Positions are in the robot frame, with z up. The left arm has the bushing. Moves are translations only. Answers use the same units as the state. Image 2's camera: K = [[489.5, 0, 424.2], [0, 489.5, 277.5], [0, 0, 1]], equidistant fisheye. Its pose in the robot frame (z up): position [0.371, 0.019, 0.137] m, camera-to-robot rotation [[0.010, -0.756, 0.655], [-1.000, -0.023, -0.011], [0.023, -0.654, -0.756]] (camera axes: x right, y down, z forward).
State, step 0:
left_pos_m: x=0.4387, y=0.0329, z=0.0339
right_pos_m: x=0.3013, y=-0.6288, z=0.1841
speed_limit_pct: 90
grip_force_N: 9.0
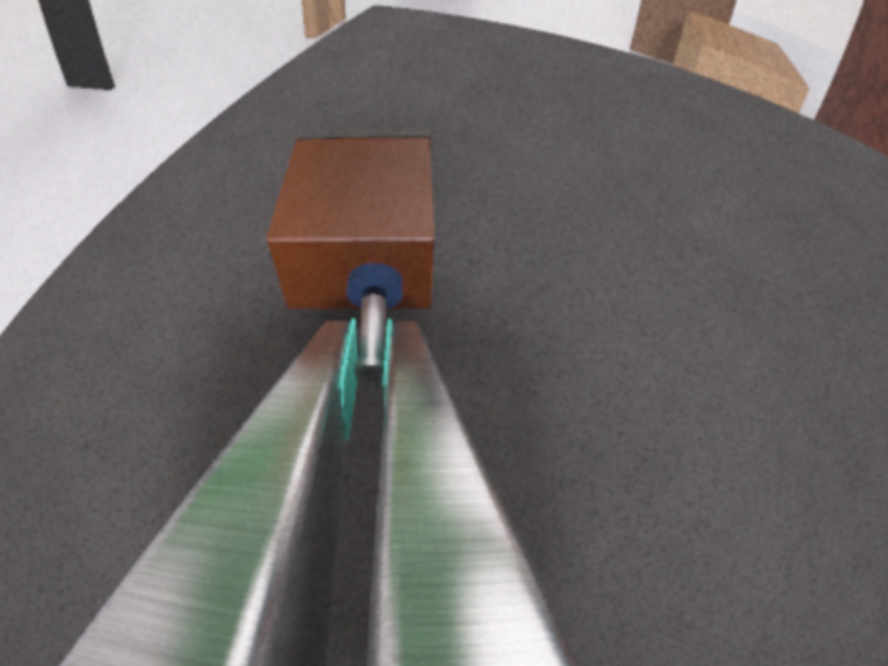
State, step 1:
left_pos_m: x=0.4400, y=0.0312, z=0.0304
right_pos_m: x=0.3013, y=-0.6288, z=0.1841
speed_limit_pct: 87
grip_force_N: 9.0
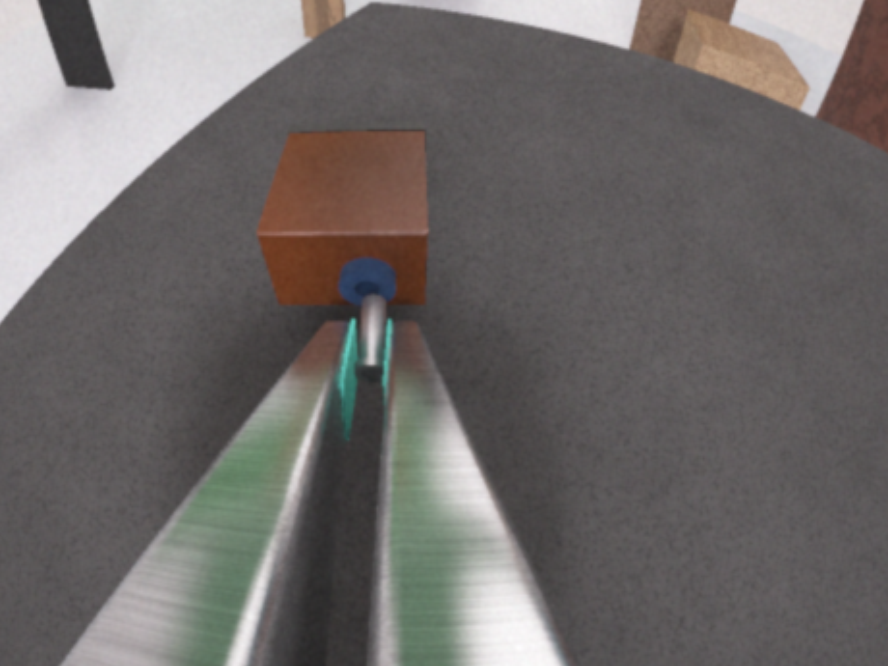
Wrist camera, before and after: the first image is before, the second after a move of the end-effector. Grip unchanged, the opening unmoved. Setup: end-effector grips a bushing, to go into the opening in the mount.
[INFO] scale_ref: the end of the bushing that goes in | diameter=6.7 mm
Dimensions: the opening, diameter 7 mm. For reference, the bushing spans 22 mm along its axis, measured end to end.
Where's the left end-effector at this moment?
x=0.4400, y=0.0312, z=0.0304
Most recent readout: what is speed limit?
87%
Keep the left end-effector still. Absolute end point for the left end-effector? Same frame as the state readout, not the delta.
x=0.4400, y=0.0312, z=0.0304
